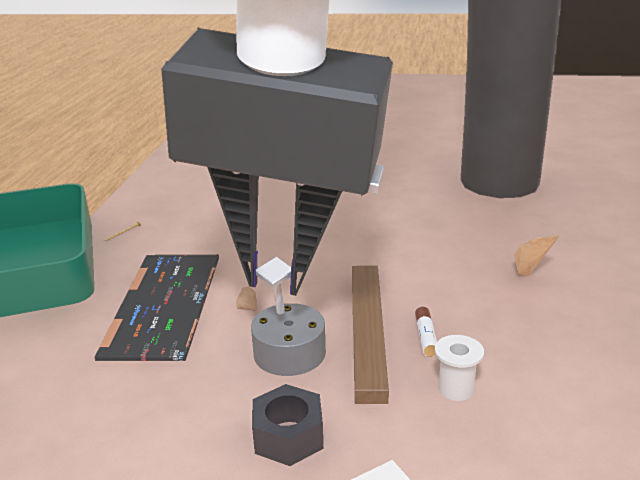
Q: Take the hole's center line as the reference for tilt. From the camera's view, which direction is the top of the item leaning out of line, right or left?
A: Left
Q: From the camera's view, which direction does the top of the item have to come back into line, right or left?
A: Right
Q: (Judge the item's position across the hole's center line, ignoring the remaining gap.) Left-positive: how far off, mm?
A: 4.8 mm
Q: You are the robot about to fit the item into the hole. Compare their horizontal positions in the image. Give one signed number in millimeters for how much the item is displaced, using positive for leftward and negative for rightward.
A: +4.8 mm
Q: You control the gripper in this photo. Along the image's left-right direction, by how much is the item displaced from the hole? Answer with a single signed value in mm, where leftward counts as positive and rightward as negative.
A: +4.8 mm
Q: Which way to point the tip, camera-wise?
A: Toward the camera.
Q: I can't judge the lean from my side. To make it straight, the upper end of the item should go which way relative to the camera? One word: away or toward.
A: away
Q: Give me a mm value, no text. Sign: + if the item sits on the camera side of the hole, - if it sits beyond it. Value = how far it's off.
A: 4.8
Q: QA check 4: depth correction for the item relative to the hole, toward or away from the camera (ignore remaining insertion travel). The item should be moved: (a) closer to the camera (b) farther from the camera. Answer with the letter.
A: b
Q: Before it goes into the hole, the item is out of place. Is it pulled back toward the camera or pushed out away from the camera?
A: Pulled back
